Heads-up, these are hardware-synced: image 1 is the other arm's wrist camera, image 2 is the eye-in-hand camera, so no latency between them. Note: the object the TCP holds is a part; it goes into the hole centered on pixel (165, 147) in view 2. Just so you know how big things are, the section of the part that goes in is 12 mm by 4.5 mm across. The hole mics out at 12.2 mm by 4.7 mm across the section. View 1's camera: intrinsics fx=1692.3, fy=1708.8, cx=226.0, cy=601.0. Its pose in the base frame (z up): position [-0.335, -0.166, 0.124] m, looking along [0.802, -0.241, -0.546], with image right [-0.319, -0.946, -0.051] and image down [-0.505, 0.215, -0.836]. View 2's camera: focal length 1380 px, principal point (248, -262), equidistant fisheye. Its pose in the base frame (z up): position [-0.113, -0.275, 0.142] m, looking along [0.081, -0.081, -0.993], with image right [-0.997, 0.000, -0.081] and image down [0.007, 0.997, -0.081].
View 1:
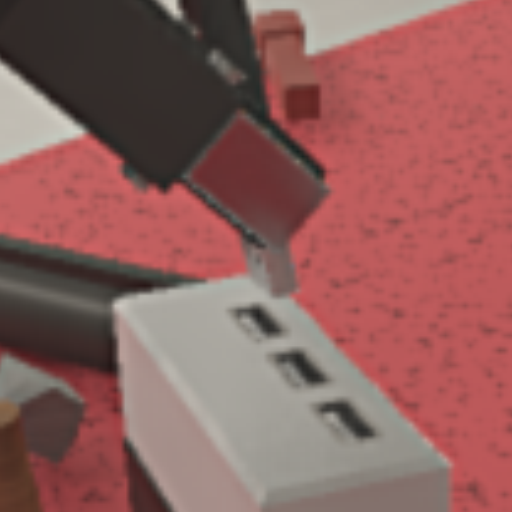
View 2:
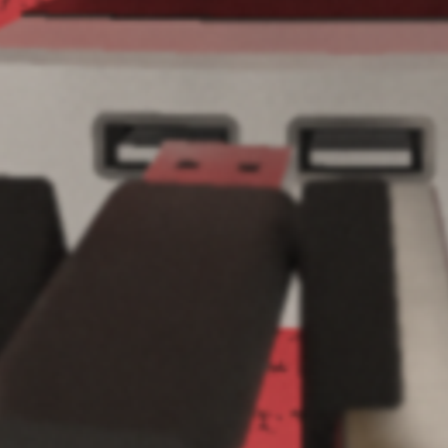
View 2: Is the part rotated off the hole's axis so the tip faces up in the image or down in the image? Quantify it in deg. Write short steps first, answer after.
Tip at (229, 166)
30 mm back along its center line: (158, 320)
If it were straight, that would be at (188, 262)
The difference has a component of 61.8 px down in the image
At about 13.33 px/mm, that's 61.8 / 13.33 = 4.6 mm
Its back end leans asin(4.6 / 30) = 9° that way, so its tip points up in the image
So: up, 9°
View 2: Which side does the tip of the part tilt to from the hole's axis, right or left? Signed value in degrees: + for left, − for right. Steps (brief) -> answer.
Tip at (229, 166)
30 mm back along its center line: (158, 320)
If it were straight, that would be at (188, 262)
The difference has a component of 31.9 px left
At about 14.3 px/mm, that's 31.9 / 14.3 = 2.2 mm
Its back end leans asin(2.2 / 30) = 4° that way, so its tip points right
So: -4
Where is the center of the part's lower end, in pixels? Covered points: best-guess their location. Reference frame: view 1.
(274, 284)
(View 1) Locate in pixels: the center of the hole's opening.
(258, 322)
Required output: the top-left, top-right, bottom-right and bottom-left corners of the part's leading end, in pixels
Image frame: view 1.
(248, 278), (274, 269), (300, 291), (273, 300)
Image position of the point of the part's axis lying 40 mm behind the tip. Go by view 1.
(216, 24)
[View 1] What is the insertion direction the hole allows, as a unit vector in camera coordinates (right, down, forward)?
[0.05, 0.84, 0.55]
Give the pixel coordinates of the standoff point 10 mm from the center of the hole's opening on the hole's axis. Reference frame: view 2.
(150, 171)
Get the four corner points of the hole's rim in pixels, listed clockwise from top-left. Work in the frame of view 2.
(103, 122), (228, 125), (228, 172), (104, 169)
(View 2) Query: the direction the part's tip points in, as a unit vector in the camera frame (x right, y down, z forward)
[0.15, -0.07, 0.99]
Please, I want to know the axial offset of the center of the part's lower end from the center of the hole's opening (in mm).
9.0 mm
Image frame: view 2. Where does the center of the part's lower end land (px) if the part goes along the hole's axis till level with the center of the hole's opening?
(238, 145)
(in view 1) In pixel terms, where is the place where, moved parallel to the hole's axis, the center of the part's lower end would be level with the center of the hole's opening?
(276, 338)
